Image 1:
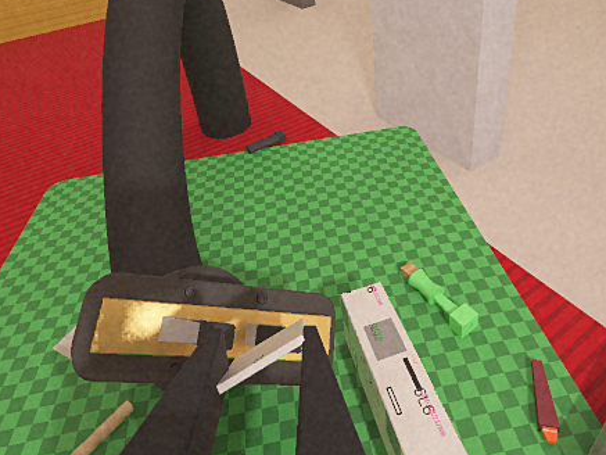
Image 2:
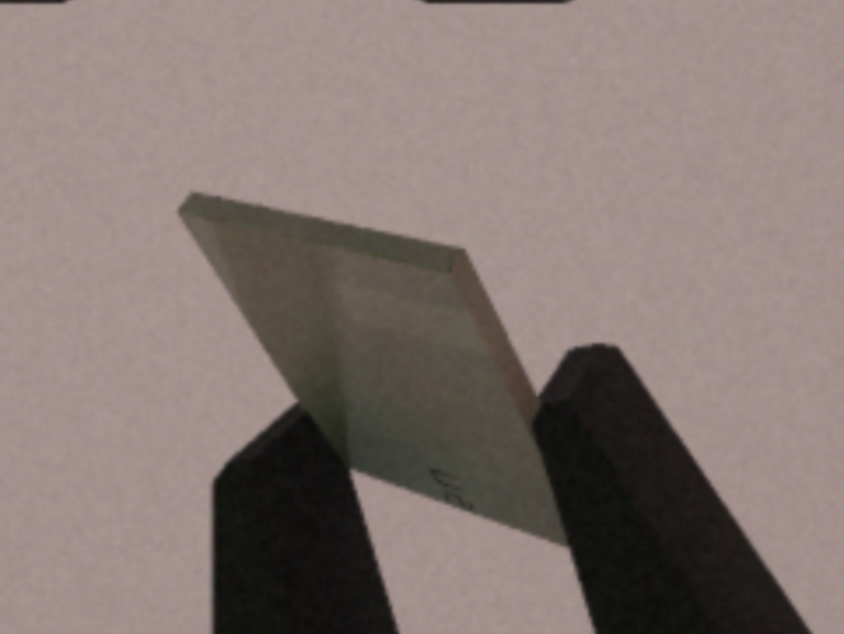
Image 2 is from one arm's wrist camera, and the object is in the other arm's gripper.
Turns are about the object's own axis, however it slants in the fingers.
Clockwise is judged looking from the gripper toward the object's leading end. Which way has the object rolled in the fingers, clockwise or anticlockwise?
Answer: Anticlockwise
